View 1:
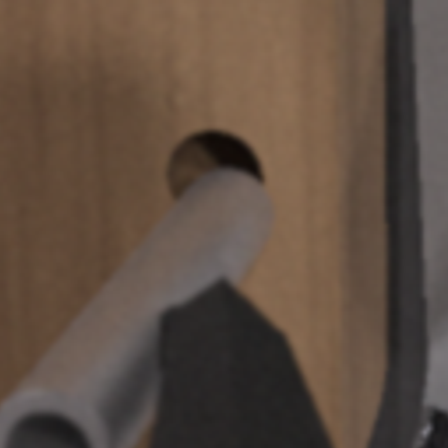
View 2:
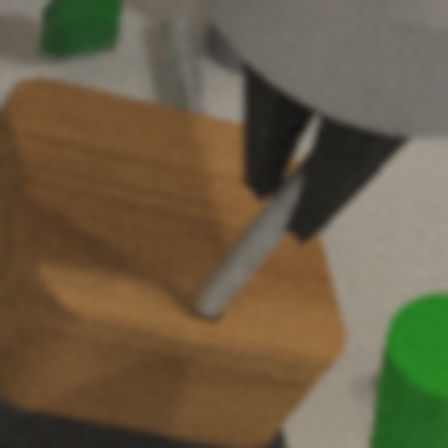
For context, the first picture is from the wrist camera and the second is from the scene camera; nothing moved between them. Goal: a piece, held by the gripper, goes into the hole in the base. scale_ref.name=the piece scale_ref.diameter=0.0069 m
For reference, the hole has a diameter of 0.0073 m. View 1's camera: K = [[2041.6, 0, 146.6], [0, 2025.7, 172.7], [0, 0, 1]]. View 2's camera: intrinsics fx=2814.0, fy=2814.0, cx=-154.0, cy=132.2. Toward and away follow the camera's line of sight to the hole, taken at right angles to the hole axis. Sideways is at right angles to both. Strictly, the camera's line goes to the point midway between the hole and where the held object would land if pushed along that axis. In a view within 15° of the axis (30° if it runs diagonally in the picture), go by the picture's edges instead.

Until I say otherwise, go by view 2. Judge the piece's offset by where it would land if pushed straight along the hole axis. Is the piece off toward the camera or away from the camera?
toward the camera

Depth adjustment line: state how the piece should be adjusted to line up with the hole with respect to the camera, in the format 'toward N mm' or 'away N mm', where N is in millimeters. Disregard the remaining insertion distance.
away 2.4 mm

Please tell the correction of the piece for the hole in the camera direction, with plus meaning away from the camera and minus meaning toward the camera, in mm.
+2.4 mm

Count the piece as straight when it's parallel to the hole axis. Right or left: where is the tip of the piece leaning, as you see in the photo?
left

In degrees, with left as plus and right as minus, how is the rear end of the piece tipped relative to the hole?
-2°

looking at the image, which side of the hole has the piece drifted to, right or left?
left

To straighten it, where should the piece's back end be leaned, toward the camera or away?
It should be leaned toward the camera.

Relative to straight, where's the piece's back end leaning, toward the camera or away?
It's leaning away from the camera.

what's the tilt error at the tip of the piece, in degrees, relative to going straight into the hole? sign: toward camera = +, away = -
+2°
